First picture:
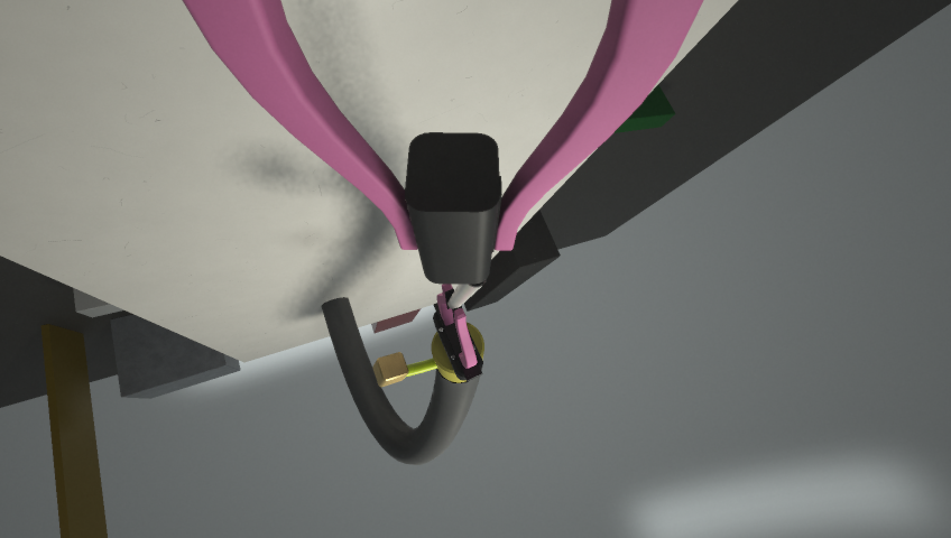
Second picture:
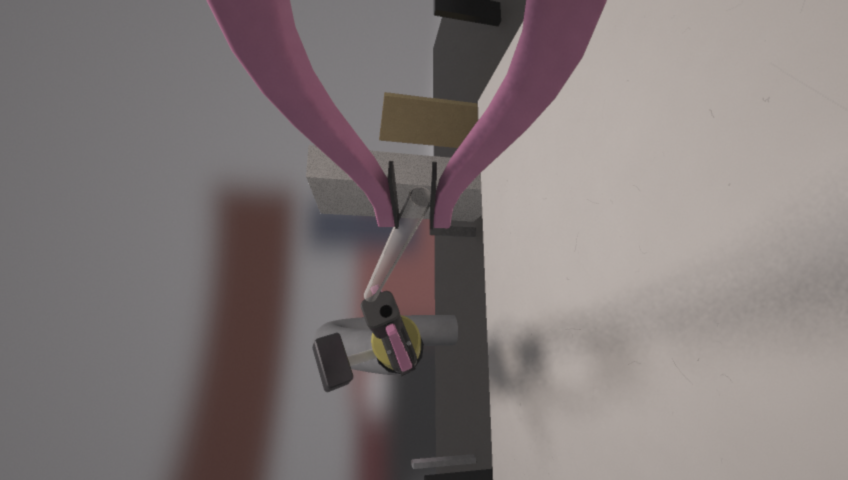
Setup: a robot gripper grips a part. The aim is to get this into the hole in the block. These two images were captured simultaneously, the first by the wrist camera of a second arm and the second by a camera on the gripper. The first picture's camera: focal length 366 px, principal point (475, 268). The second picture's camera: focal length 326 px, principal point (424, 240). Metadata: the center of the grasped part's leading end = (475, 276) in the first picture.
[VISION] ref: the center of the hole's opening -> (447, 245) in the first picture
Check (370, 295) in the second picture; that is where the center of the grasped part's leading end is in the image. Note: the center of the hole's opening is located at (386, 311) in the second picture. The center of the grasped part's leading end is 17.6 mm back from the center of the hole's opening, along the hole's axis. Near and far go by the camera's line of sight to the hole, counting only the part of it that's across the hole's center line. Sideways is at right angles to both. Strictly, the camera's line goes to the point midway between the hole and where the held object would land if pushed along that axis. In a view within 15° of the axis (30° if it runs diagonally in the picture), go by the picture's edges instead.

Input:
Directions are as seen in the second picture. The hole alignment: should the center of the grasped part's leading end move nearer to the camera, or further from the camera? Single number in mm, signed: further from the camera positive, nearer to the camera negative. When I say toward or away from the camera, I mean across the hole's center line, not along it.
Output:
-12.8
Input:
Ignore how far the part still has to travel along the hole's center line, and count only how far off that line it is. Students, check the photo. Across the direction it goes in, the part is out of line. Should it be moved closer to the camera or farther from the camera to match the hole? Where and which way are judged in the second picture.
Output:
Closer
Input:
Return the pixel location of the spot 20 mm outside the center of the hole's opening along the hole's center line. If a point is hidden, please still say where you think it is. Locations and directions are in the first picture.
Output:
(449, 265)
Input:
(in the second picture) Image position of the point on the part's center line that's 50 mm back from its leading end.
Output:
(381, 274)
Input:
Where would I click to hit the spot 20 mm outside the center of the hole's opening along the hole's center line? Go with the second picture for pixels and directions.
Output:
(383, 305)
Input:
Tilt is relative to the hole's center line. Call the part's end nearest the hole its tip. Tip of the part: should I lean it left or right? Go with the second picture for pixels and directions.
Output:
Right.
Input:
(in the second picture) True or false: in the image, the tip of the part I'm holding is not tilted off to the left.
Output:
False
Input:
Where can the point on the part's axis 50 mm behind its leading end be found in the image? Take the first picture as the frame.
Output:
(465, 289)
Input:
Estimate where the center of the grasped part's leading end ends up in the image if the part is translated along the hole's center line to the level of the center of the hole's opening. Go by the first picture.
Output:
(476, 259)
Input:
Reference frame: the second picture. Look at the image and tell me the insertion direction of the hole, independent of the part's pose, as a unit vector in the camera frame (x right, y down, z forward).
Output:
[-0.01, 0.44, 0.90]
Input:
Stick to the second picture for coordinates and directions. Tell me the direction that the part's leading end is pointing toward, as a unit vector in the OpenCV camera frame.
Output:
[-0.28, 0.43, 0.86]
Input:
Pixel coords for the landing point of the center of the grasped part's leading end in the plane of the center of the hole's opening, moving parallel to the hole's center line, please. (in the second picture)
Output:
(373, 301)
